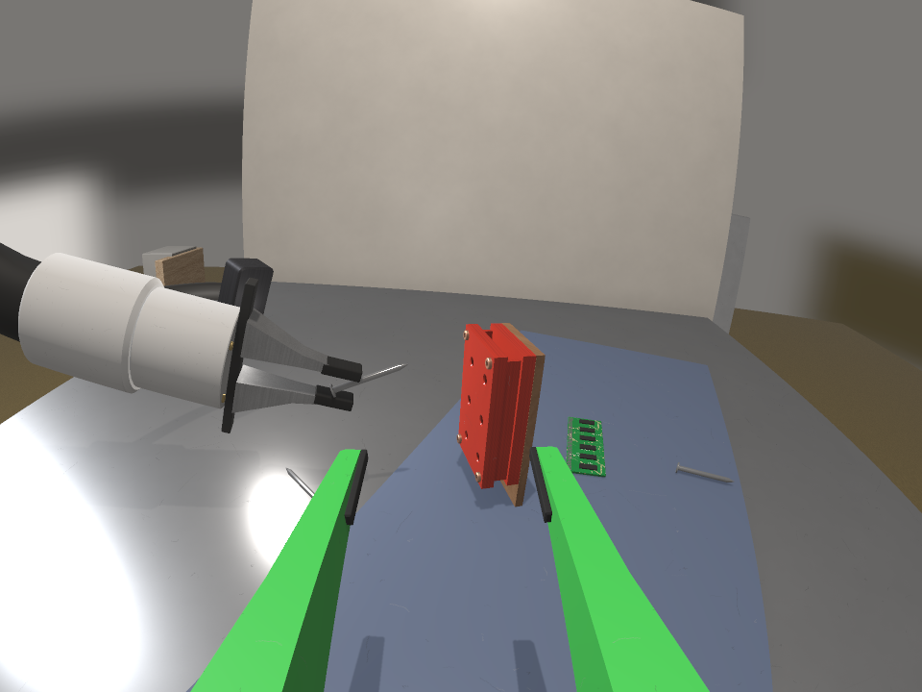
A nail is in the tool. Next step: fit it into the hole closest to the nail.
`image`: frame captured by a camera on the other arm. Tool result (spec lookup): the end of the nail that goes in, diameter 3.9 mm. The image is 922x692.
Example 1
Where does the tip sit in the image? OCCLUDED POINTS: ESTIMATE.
(408, 364)

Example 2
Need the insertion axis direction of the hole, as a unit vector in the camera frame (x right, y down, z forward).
[0.96, -0.04, 0.26]

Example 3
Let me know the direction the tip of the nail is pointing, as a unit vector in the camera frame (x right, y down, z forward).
[0.93, -0.32, 0.16]

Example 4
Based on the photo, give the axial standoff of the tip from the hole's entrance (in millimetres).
39.5

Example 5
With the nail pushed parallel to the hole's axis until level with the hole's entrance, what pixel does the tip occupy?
(471, 361)

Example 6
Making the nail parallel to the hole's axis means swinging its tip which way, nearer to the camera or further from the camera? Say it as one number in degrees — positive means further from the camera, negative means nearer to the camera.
6

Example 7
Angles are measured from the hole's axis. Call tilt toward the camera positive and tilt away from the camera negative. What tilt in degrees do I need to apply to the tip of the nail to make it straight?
-6°

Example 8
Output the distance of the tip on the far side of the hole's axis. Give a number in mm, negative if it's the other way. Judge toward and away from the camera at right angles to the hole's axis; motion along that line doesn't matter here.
1.3

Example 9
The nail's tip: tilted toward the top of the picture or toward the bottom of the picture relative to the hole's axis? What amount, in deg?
16° up
